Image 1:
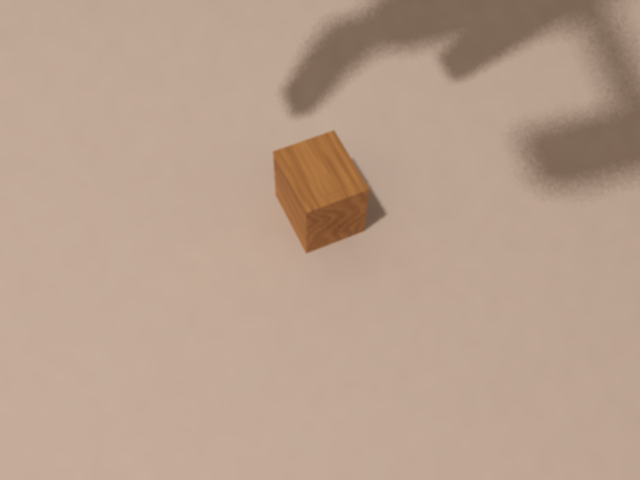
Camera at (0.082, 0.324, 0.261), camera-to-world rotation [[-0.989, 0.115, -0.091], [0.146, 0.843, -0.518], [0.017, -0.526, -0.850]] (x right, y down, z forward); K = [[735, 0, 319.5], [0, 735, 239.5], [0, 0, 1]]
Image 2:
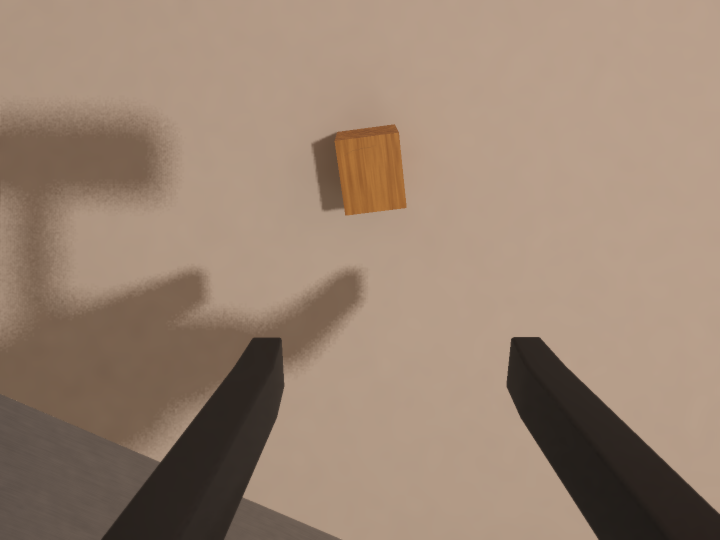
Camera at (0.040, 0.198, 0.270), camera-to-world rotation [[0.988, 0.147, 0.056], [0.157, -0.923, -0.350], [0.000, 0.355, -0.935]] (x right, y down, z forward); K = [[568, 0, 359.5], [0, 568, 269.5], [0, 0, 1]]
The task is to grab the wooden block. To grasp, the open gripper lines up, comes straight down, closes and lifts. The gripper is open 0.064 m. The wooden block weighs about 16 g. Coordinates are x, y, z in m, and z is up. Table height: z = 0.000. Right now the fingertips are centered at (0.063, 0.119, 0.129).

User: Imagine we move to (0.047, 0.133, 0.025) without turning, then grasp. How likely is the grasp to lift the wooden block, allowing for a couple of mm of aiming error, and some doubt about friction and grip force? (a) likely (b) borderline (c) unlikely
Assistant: a

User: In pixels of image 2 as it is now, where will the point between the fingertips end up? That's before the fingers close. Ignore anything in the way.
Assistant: (350, 211)

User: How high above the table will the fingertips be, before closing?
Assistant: 0.025 m

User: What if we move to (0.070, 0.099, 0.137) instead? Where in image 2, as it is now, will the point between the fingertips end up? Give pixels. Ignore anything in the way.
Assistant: (409, 439)

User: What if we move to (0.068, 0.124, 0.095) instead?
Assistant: (407, 299)
